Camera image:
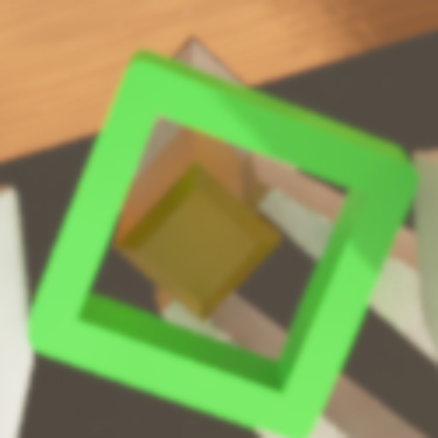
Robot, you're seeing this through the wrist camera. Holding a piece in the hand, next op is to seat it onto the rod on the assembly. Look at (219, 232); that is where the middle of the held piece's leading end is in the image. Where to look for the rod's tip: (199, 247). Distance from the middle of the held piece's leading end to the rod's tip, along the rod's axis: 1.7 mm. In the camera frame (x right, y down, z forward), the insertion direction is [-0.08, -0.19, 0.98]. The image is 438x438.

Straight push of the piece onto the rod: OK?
Not yet. Twist the piece 21° clockwise, as seen from its back end. Then slide it straight on.

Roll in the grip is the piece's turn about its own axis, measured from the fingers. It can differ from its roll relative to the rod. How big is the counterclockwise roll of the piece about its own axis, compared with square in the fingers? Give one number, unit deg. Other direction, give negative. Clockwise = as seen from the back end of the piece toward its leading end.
-26
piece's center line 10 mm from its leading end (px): (221, 256)
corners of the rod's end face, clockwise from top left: (196, 188), (259, 244), (201, 305), (138, 250)
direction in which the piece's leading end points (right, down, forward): [-0.08, -0.19, 0.98]
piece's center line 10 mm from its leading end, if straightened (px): (221, 256)
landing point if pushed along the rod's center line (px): (219, 228)
